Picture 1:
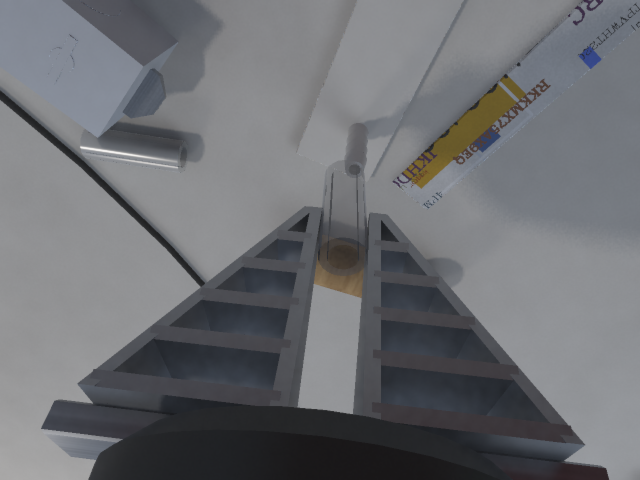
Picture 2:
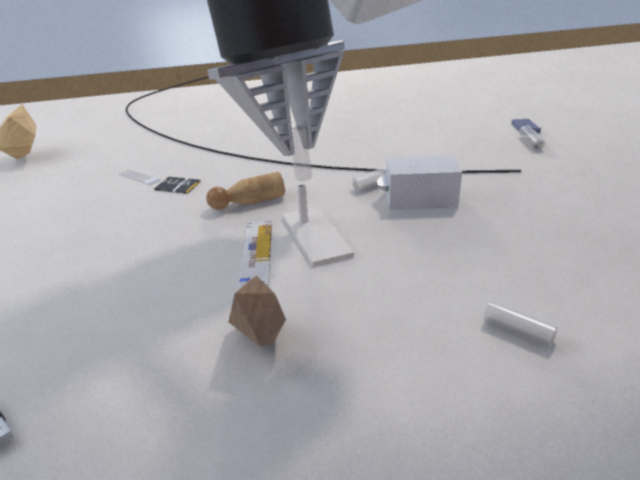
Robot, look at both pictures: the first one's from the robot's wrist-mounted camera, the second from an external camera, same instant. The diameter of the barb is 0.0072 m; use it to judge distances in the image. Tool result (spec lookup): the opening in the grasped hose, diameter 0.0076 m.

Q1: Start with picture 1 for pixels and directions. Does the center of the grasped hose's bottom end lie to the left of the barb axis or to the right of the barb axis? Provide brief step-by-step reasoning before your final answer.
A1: Leading end at [344, 177], barb at [354, 169]
Gap along the axis ≈ 5.4 mm
Pushed straight on, it lands at [345, 169]
Its miss has a component of 8.9 px to the left
Scale that way ≈ 3.29 px/mm
Offset = 8.9 / 3.29 = 2.7 mm
So: Left
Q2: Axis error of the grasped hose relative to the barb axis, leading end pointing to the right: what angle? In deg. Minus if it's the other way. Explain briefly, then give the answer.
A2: Leading end at [344, 177]
30 mm back along its center line: [343, 241]
If it were straight, that would be at [337, 235]
The difference has a component of 6.8 px to the right
At about 4.09 px/mm, that's 6.8 / 4.09 = 1.7 mm
Its rear end leans asin(1.7 / 30) = 3° that way, so its leading end points to the left
So: -3
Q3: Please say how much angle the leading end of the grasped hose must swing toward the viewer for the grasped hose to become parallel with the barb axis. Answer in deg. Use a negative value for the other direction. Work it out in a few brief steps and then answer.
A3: If it were straight, the grasped hose would be seen about 28° from end-on
It's seen about 31° from end-on
Its rear end leans 31 - 28 = 3° away from the viewer, so its leading end points toward the viewer
So: -3
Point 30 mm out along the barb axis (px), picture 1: [349, 224]
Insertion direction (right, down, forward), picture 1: [0.10, -0.58, 0.81]
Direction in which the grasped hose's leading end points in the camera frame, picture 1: [0.05, -0.62, 0.78]
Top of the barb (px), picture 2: [301, 185]
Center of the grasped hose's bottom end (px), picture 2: [304, 177]
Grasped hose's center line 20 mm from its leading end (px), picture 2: [300, 151]
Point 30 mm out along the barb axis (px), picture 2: [298, 145]
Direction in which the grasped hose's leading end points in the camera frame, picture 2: [0.11, 0.84, 0.53]
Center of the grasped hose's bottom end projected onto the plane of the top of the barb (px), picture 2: [304, 184]
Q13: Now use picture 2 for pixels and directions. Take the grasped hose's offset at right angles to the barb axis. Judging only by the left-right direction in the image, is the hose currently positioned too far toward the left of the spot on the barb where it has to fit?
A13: No
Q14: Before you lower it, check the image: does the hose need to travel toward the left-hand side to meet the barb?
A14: Yes
